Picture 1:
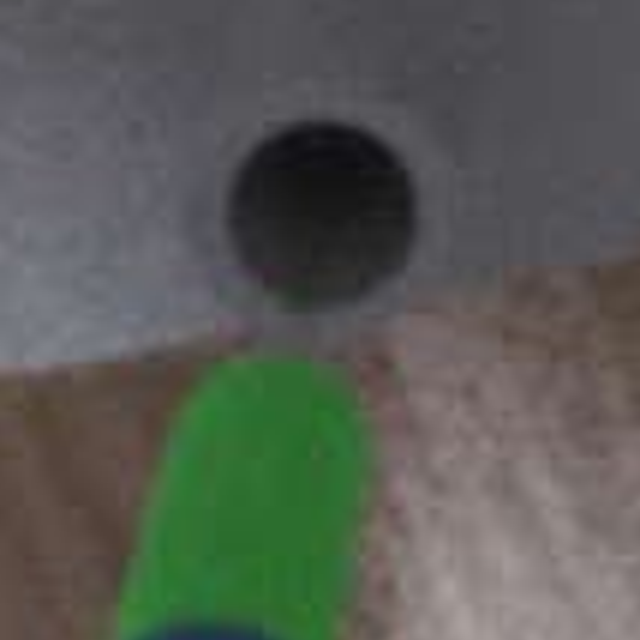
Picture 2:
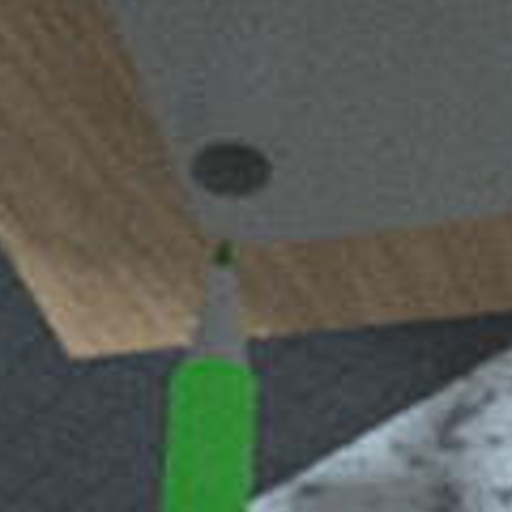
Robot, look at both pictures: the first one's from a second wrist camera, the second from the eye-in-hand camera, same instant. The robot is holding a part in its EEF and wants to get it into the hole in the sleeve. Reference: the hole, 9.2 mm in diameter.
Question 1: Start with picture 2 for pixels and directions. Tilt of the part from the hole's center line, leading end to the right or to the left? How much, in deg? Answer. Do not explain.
0 deg
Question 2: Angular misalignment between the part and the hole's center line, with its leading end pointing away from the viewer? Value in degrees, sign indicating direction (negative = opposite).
0
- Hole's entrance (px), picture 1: (322, 214)
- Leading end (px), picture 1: (304, 301)
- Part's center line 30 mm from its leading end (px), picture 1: (241, 580)
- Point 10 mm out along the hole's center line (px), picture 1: (305, 286)
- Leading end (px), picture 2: (225, 239)
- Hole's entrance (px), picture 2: (231, 170)
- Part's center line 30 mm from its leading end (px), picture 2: (207, 491)
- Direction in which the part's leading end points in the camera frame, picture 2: [-0.03, -0.83, 0.56]
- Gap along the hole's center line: 10.4 mm
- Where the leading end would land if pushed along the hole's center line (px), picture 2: (230, 167)
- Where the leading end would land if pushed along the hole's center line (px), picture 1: (323, 226)
